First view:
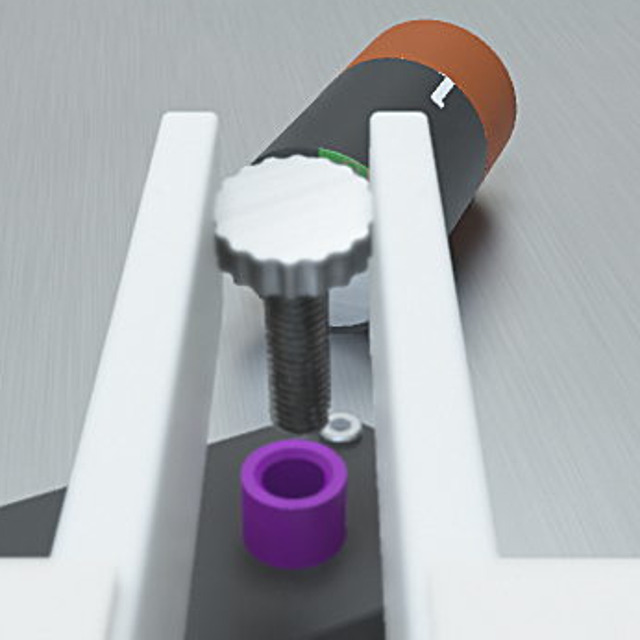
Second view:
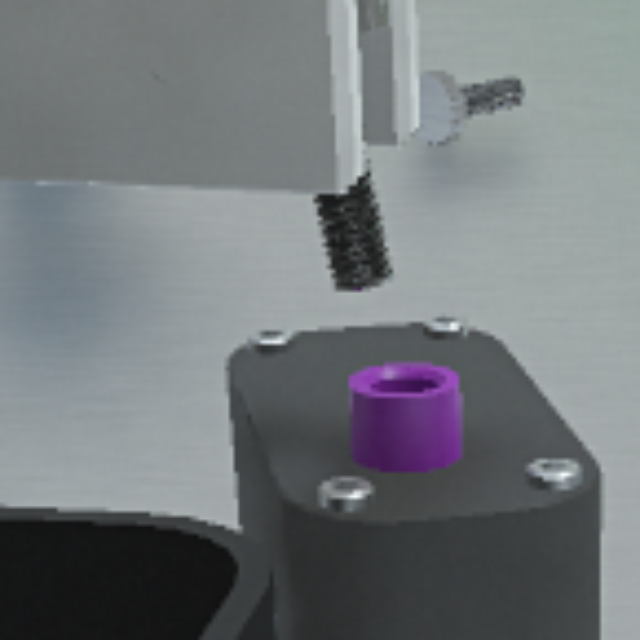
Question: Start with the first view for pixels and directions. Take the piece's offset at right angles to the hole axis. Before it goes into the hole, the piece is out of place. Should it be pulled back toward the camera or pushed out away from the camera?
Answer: Pushed out

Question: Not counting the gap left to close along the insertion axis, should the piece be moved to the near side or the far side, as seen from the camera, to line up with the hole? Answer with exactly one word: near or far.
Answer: far

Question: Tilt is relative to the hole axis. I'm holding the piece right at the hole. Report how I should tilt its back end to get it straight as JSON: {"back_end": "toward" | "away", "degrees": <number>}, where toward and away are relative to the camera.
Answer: {"back_end": "away", "degrees": 11}

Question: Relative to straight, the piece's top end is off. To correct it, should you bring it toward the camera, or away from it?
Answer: away

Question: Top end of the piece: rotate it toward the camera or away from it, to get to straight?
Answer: Away

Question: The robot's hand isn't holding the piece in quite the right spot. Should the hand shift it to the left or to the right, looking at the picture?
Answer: It should shift it to the left.

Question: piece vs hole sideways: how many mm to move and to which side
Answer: 0.7 mm, left
